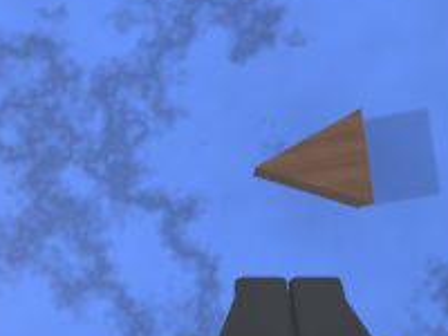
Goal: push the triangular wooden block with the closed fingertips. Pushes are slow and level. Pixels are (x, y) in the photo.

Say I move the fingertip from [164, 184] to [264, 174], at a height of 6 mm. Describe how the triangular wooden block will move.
It slides along with almost no turn.
